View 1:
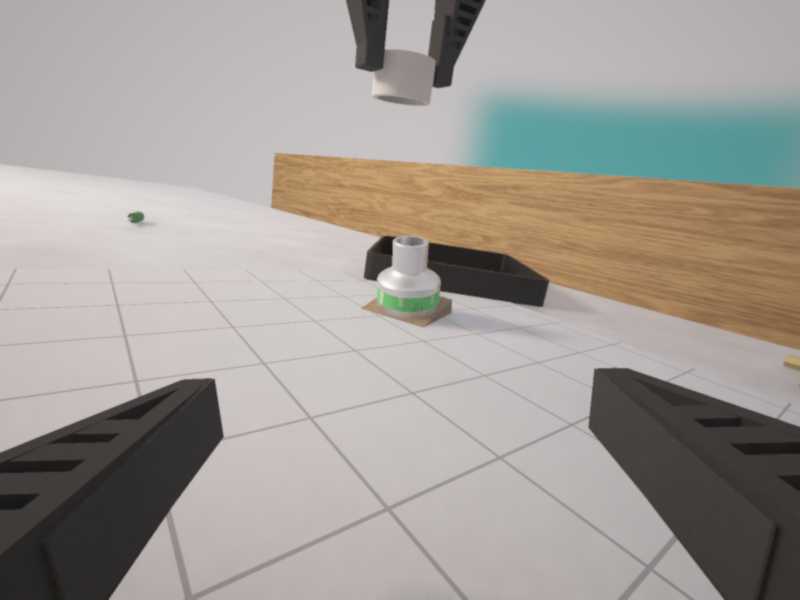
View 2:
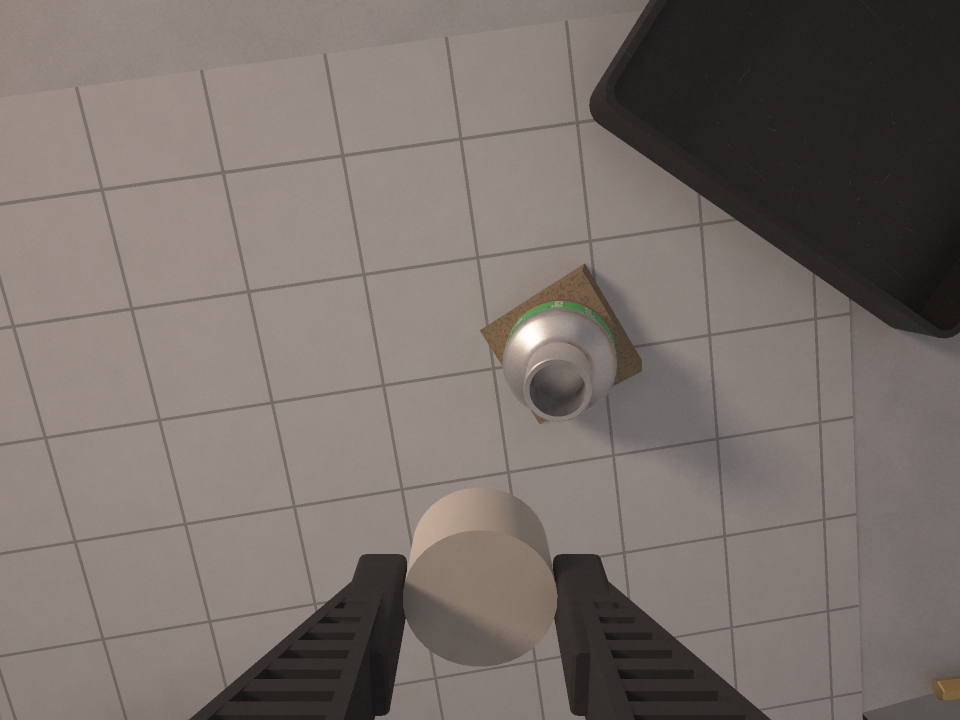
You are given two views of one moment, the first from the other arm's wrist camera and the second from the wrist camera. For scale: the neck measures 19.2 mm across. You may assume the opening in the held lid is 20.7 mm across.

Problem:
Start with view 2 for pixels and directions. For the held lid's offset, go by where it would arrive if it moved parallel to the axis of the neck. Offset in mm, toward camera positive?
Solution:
-8.7 mm
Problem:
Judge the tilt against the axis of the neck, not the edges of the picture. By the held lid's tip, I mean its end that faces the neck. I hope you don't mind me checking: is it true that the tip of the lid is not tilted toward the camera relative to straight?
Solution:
Yes
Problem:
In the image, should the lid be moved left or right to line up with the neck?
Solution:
Right
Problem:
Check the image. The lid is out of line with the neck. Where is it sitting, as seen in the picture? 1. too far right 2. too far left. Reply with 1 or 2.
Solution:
2
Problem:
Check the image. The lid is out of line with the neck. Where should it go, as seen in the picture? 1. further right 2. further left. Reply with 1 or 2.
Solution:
1
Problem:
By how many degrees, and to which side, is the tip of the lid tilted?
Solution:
7° to the left
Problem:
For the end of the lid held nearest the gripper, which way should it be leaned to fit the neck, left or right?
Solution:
left
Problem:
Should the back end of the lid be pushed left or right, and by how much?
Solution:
Left, 7°
